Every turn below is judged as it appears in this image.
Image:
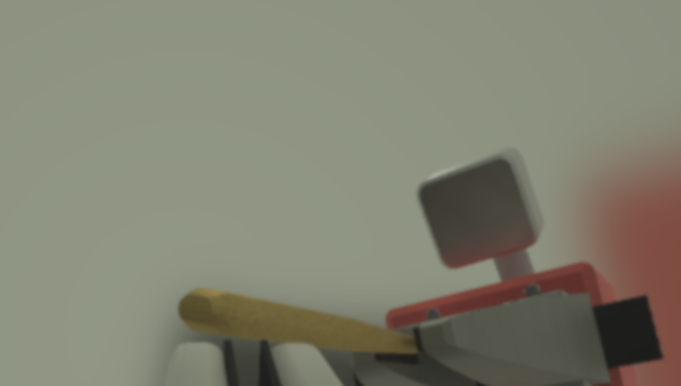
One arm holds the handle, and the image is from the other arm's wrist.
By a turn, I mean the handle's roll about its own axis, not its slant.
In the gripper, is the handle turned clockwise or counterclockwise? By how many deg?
Clockwise, 21.4°
